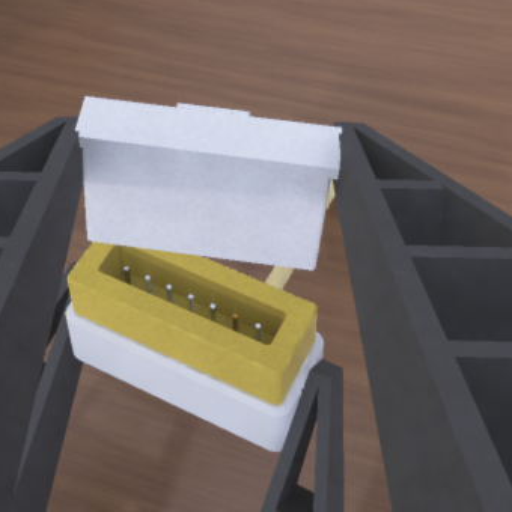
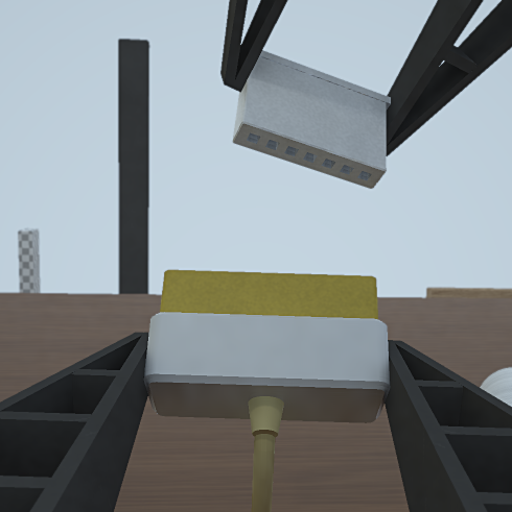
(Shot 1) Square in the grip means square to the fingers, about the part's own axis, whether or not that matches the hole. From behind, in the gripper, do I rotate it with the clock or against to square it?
against
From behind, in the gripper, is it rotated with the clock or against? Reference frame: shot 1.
with
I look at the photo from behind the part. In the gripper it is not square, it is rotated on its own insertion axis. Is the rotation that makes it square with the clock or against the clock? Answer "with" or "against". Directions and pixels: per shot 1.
against
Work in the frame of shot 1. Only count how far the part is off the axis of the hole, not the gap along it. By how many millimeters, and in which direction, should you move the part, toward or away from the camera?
10.4 mm away from the camera
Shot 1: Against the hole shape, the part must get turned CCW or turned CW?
CW
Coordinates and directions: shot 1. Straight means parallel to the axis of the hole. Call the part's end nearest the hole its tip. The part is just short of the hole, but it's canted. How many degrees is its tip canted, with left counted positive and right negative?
+3.6°
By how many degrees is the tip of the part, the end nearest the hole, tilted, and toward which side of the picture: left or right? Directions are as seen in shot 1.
3.6° to the left
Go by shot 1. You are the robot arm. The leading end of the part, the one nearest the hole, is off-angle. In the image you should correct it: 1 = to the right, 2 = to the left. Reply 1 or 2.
1
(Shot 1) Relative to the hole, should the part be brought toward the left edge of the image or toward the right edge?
It should be brought toward the left edge.
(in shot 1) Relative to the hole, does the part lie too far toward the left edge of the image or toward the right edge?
It lies too far toward the right edge.
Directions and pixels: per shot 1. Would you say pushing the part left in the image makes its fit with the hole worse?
No
